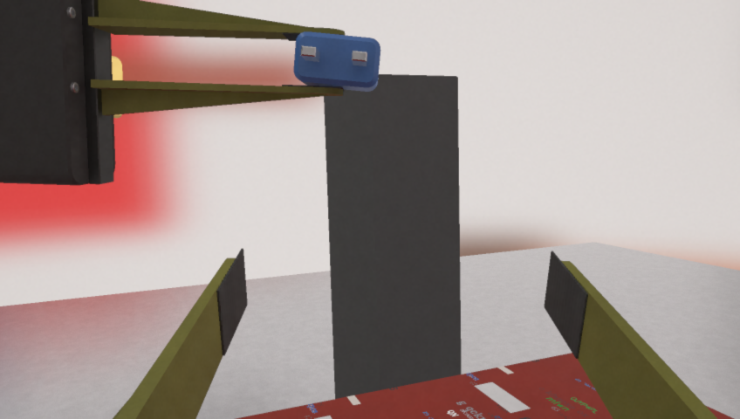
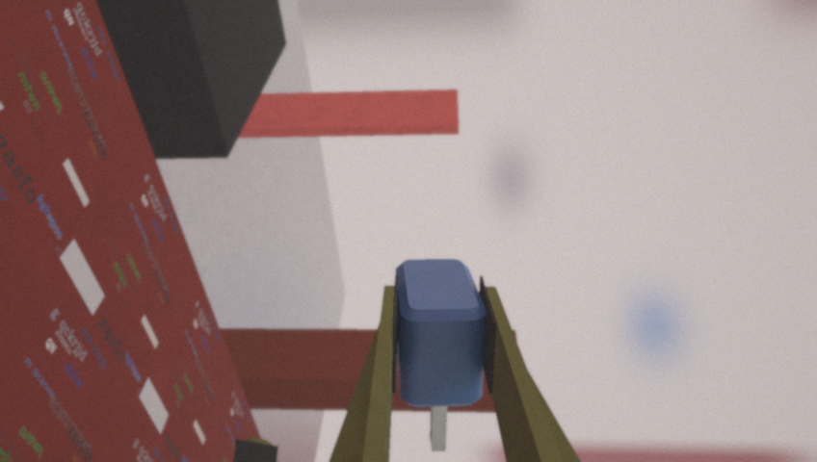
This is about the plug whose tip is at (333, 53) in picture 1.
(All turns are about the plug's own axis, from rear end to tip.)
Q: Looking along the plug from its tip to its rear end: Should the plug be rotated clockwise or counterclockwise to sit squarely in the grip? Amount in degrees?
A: 4° counterclockwise
